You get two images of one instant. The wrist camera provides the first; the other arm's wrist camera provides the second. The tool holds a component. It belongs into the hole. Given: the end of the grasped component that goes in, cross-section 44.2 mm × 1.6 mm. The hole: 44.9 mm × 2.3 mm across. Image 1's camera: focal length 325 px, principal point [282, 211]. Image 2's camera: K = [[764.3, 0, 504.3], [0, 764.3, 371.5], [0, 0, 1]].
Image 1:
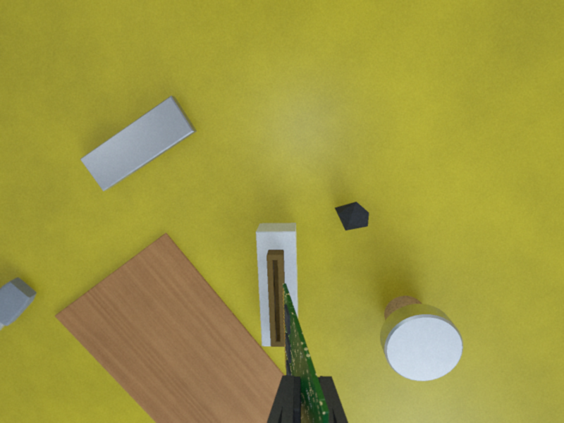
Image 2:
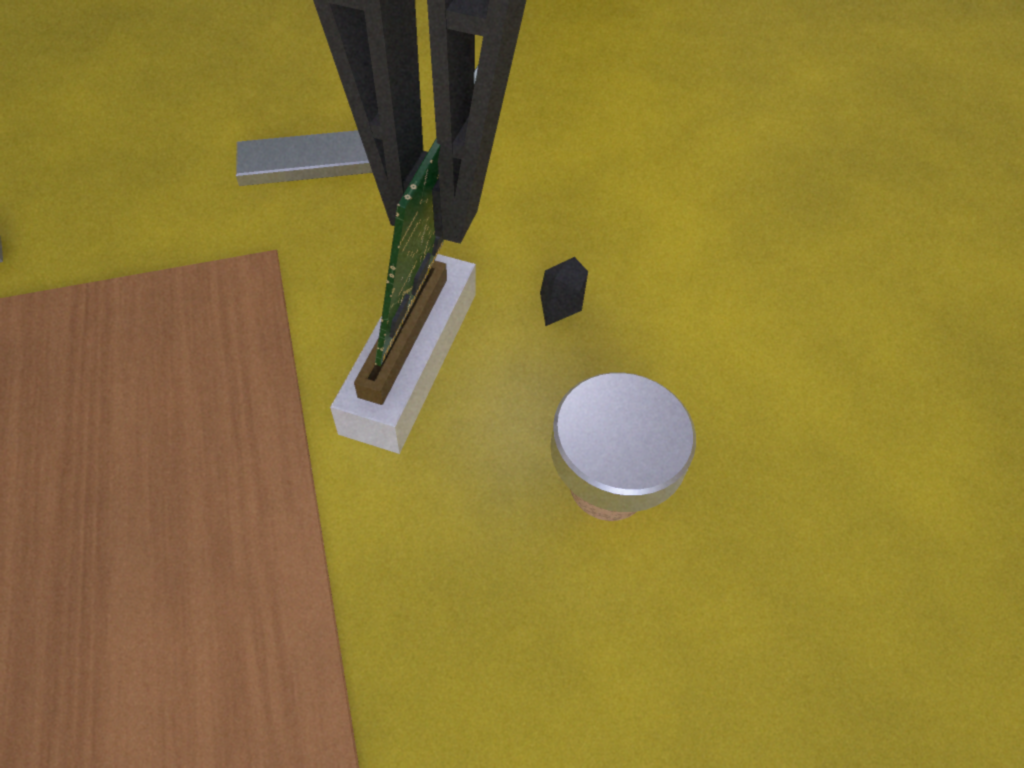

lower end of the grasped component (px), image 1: [285, 326]
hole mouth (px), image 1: [276, 302]
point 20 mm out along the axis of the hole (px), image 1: [272, 326]
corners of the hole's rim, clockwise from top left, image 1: [272, 260], [277, 260], [280, 342], [275, 341]
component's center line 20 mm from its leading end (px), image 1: [293, 357]
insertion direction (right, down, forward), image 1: [0.06, -0.24, 0.97]
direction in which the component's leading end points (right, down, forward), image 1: [-0.16, -0.30, 0.94]
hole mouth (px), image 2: [402, 319]
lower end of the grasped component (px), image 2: [410, 300]
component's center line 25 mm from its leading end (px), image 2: [421, 246]
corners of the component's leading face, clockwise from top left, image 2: [437, 242], [442, 244], [380, 365], [375, 363]
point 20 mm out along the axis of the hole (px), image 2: [396, 272]
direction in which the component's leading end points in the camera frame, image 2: [-0.21, 0.45, 0.86]
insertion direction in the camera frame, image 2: [-0.03, 0.58, 0.82]
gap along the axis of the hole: 14.5 mm
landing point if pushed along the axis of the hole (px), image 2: [414, 333]
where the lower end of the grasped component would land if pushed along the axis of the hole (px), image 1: [287, 309]
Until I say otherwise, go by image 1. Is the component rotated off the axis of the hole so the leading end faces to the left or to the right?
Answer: left
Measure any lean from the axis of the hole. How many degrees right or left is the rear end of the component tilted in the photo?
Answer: 12.9° right.
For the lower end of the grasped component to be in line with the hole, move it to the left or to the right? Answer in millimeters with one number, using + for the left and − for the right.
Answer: +5.6
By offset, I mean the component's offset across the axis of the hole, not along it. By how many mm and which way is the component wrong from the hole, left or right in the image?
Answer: 5.6 mm right
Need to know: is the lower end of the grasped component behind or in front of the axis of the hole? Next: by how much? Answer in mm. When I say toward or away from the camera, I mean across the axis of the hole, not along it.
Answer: 2.9 mm behind
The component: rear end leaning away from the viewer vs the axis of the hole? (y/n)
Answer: yes
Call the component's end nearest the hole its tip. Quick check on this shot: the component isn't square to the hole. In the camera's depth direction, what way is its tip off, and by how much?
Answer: Toward the camera, 1.9°
